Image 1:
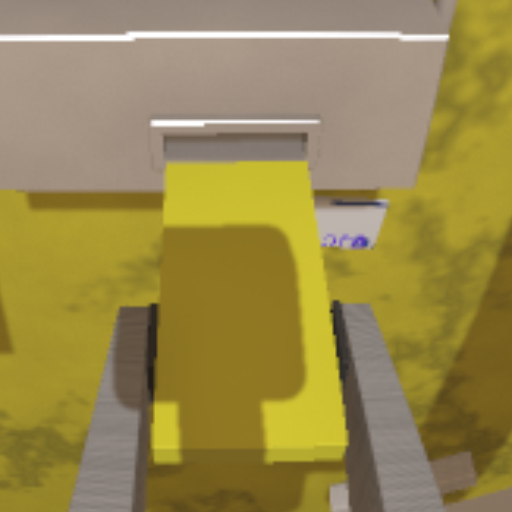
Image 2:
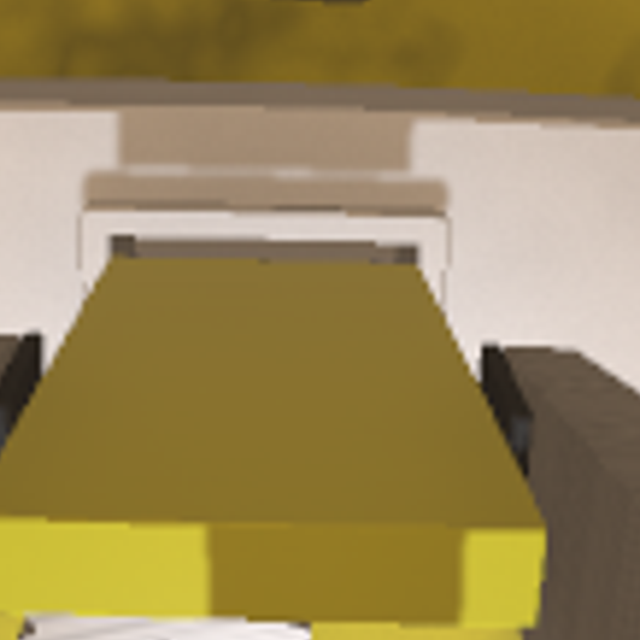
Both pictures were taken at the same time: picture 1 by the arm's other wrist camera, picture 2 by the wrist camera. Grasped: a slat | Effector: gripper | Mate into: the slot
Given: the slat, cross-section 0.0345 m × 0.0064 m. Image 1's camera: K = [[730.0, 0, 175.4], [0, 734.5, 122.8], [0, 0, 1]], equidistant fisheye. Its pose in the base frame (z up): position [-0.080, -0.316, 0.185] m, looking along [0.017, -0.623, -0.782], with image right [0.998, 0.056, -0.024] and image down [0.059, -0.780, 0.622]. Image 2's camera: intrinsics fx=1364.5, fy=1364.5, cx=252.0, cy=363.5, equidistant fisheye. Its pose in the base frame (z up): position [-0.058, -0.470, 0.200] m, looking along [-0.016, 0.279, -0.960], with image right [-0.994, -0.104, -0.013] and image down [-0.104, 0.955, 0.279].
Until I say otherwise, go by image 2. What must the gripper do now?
It's lined up and straight, so slide it straight in.
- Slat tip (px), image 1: (236, 171)
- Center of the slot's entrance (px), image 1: (235, 146)
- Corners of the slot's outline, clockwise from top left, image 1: (162, 133), (308, 132), (305, 159), (163, 160)
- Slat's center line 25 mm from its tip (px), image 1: (240, 247)
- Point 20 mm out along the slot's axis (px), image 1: (238, 202)
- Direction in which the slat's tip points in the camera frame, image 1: [0.02, -0.62, 0.78]
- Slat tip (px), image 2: (263, 287)
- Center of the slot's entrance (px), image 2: (263, 275)
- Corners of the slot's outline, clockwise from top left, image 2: (108, 235), (420, 243), (416, 315), (109, 307)
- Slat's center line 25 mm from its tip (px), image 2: (262, 347)
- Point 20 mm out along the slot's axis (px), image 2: (262, 317)
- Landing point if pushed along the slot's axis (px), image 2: (263, 271)
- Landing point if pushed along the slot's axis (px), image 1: (235, 148)
